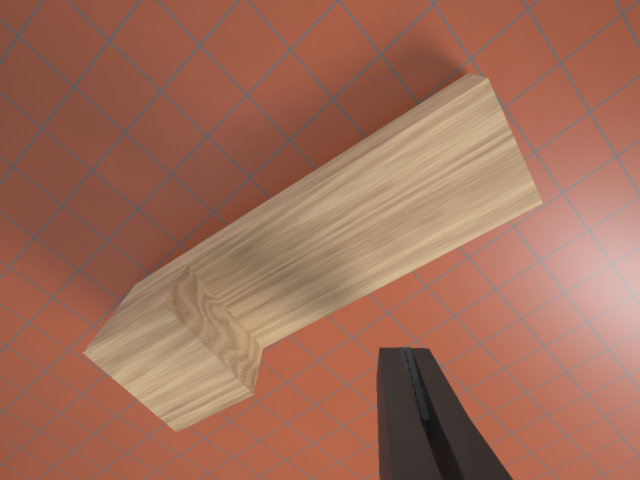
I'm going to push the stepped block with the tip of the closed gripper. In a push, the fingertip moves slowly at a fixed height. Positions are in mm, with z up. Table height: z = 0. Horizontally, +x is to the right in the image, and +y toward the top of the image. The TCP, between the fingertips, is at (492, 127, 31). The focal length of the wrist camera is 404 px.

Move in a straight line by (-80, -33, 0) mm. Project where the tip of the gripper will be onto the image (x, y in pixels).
(166, 430)

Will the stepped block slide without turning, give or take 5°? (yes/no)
yes
